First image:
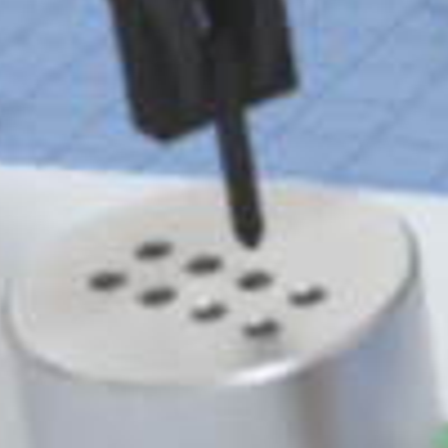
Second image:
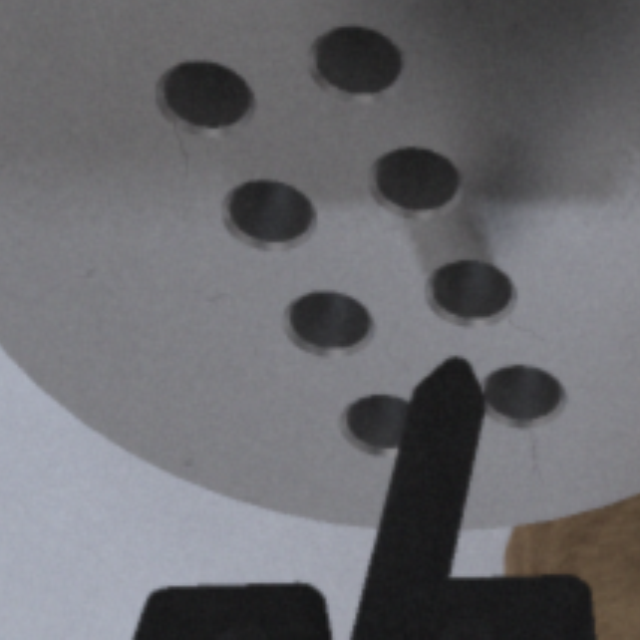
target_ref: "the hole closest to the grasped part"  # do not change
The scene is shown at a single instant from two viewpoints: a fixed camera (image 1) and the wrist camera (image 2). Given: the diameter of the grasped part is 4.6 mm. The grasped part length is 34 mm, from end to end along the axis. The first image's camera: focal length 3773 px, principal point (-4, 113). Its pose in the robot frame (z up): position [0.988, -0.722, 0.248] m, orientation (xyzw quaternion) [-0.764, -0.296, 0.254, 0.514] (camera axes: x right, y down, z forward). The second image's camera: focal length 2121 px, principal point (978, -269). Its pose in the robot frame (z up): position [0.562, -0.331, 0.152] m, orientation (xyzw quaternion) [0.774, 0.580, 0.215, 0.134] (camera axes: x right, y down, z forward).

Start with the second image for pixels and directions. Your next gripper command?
Shift the grasped part 0.8 mm toward the viewer. Then slide it straight in.
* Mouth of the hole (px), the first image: (255, 280)
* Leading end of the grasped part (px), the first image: (252, 248)
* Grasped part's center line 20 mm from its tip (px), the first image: (230, 123)
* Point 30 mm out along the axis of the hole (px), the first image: (221, 89)
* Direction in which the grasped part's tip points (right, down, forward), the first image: [0.18, 0.87, 0.46]
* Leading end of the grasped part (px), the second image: (456, 366)
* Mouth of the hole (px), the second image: (470, 294)
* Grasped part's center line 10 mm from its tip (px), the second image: (426, 498)
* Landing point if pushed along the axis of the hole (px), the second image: (471, 303)
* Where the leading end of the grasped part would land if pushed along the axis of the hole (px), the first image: (258, 282)
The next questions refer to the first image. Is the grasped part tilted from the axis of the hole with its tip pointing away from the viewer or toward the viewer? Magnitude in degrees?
Away, 2 deg
